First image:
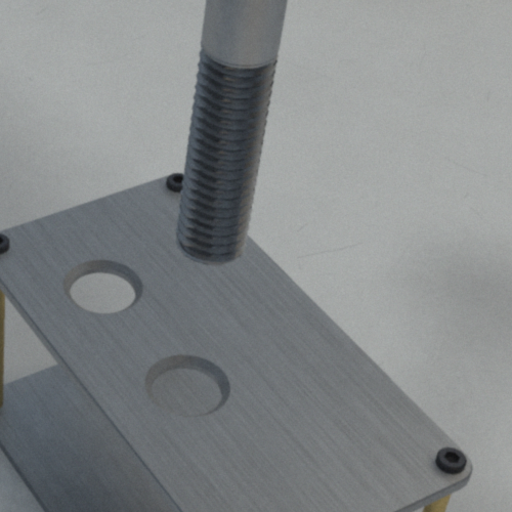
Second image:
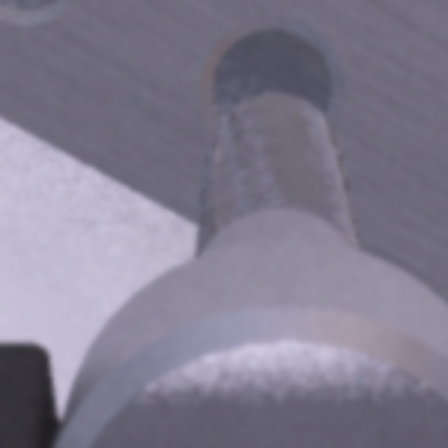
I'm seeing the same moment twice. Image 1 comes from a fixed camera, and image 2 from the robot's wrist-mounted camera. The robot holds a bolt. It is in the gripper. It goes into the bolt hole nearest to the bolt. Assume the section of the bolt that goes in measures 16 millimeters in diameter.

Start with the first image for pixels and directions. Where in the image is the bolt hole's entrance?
(187,385)

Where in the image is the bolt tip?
(209,244)

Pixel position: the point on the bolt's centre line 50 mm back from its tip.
(238,54)

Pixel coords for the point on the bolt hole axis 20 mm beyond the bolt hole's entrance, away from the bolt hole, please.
(195,326)

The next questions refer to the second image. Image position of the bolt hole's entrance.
(272,92)

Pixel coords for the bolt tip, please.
(274,158)

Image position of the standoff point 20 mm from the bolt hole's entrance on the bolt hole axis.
(272,121)

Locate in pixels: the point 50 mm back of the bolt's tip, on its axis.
(278,286)

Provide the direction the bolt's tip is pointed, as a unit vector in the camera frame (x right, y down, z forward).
[0.00, -0.39, 0.92]

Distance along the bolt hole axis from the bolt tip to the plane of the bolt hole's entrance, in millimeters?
45 mm

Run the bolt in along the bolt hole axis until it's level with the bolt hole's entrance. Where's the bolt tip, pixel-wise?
(273,85)

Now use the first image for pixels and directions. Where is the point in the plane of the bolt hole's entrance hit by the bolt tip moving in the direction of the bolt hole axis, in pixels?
(189,383)

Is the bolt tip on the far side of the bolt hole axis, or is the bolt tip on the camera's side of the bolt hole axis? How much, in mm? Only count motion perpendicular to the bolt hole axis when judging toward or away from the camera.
far side, 1 mm

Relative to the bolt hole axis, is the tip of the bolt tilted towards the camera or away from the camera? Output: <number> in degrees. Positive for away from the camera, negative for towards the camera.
0.0
